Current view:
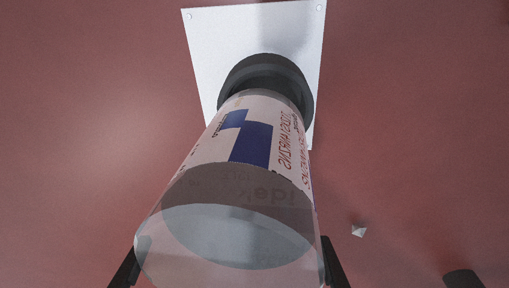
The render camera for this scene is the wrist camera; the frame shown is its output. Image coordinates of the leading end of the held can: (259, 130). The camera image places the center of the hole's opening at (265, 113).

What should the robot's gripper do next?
Swing the held can's rear end 4.7° to the right and 3.3° away from the viewer, pivoting on its leading end. Shift the held can 4.0 mm to the right and 2.2 mm toward the viewer. Then guide it straight in.
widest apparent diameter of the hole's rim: 81 px
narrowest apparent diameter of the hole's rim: 73 px
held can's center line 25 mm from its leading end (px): (255, 149)
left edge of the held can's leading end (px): (219, 127)
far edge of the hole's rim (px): (263, 146)
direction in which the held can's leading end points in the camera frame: [0.12, -0.52, 0.85]
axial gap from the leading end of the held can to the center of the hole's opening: 23.6 mm
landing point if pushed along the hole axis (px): (260, 115)
